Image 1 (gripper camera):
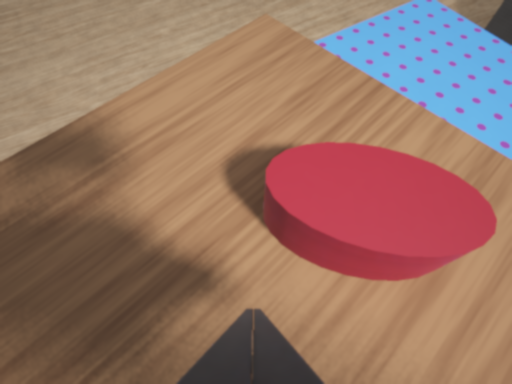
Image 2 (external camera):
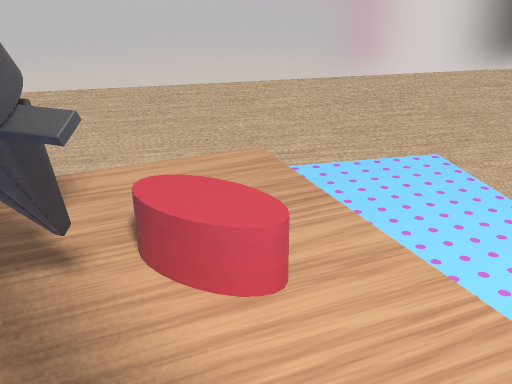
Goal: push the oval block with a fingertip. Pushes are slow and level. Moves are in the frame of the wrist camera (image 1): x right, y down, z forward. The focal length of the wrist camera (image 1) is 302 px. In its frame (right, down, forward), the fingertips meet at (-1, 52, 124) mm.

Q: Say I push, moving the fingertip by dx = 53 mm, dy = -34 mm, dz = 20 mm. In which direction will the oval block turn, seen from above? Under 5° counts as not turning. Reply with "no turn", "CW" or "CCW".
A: CCW
